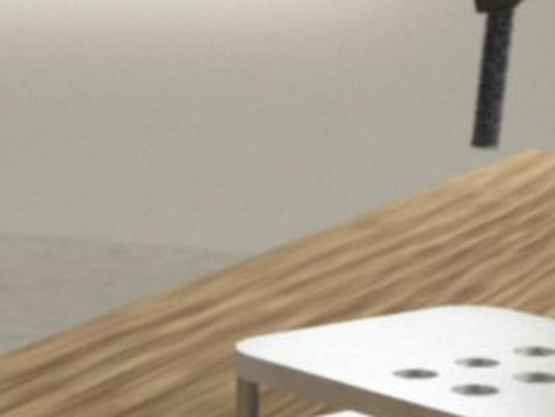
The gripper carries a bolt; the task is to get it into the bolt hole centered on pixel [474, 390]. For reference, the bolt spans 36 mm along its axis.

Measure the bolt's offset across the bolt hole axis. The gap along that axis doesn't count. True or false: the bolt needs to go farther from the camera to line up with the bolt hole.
False

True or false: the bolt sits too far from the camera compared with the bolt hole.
True

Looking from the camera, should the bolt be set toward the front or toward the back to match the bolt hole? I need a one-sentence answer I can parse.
It should be set toward the front.

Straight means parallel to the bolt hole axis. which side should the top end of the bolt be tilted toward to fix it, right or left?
left

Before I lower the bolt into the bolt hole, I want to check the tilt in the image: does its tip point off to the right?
No
